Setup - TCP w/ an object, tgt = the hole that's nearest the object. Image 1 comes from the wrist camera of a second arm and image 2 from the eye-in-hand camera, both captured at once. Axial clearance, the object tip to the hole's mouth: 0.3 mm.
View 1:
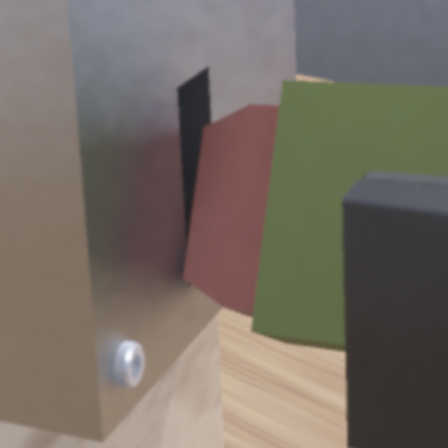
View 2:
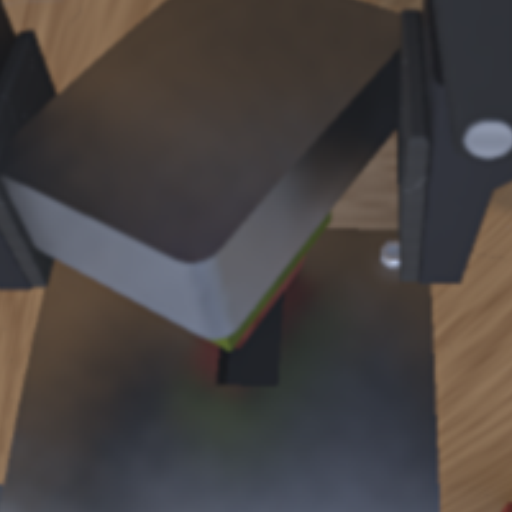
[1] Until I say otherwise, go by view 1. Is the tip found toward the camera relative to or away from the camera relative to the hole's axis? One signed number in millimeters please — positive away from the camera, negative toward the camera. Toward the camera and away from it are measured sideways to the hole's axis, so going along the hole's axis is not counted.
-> 1.4
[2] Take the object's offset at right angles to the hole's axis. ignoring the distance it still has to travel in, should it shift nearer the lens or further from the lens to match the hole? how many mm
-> nearer the lens, 1.4 mm
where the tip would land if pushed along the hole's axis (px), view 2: x=253, y=300
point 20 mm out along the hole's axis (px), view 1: x=391, y=192
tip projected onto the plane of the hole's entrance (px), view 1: x=200, y=207
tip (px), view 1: x=203, y=207
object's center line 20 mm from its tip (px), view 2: x=235, y=213
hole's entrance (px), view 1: x=198, y=175
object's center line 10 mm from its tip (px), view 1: x=296, y=216
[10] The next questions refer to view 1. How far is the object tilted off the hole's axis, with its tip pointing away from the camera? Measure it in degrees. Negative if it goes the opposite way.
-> -1
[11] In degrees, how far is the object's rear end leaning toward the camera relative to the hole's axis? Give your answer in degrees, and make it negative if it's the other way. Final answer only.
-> -1
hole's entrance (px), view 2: x=252, y=320
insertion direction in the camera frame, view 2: [-0.02, 0.46, 0.89]
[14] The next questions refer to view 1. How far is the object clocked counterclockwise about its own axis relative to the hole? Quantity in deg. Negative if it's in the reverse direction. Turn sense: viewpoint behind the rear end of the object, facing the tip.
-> -30
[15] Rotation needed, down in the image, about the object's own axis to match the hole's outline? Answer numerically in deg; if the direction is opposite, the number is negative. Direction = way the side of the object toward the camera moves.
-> 30
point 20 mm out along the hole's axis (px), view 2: x=237, y=236
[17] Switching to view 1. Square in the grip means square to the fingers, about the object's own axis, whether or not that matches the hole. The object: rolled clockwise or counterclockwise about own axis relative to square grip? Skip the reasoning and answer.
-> clockwise
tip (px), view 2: x=252, y=299
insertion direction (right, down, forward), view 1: [-0.84, -0.06, 0.53]
